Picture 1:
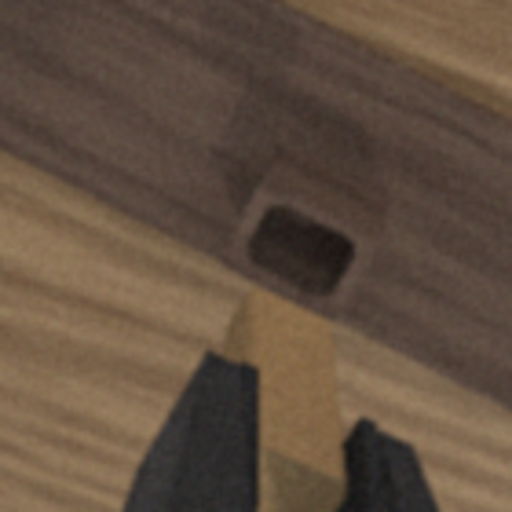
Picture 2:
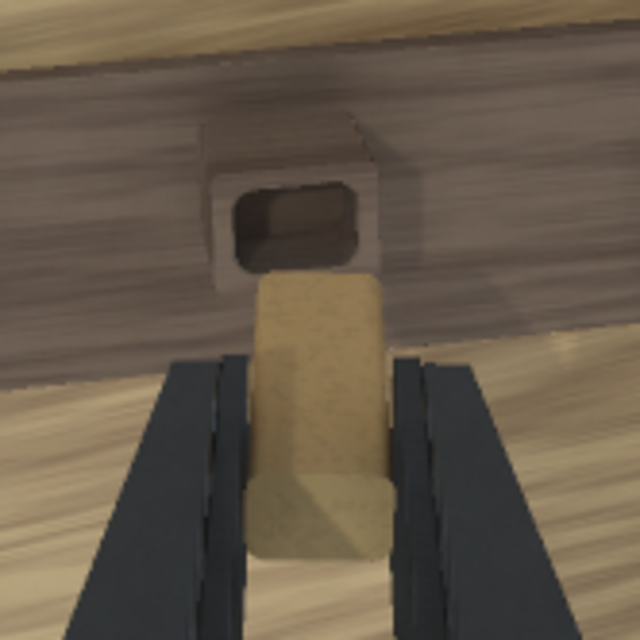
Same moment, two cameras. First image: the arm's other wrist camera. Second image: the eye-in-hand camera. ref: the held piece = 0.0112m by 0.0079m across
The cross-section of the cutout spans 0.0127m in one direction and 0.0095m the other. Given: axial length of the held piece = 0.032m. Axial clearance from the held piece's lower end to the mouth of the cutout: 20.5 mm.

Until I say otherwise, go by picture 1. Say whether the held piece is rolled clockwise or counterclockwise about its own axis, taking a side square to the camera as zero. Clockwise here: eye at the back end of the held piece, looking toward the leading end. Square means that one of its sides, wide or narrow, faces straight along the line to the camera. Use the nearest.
Clockwise
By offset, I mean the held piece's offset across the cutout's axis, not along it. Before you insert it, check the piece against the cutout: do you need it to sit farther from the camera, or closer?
Closer
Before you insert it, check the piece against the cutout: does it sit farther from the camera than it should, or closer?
Farther
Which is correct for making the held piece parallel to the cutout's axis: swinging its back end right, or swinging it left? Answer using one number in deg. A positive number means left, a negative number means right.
9
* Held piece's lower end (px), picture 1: (278, 331)
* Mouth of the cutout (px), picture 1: (299, 251)
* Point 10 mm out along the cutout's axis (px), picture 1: (288, 282)
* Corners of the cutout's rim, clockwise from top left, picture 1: (271, 198), (360, 244), (327, 303), (239, 258)
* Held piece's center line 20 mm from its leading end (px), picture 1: (279, 424)
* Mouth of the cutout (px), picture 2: (296, 229)
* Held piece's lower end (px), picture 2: (318, 310)
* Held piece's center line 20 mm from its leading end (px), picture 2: (319, 430)
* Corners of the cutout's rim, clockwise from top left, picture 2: (232, 193), (356, 181), (358, 265), (236, 277)
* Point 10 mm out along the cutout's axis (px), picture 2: (312, 272)
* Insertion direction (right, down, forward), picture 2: [-0.16, -0.40, 0.90]
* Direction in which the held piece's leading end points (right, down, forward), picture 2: [0.00, -0.43, 0.90]
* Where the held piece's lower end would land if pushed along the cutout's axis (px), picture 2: (286, 219)
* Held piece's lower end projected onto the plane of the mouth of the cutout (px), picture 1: (302, 263)
